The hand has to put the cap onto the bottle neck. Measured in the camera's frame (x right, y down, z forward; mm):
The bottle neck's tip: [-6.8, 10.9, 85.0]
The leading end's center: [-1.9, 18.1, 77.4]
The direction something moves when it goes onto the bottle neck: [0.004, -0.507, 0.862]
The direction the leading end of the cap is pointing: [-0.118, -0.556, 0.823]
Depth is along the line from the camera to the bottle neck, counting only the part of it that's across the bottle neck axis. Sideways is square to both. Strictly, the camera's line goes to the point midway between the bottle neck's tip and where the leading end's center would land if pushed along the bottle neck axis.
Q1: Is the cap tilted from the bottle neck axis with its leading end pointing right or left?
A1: Left
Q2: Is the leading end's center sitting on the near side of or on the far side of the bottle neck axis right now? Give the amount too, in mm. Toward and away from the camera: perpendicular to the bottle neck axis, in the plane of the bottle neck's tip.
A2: Far side, 2 mm
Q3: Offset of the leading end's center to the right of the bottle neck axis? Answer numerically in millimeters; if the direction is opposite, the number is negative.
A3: 5
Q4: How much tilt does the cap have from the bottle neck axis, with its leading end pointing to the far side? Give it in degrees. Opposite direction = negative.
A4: -3
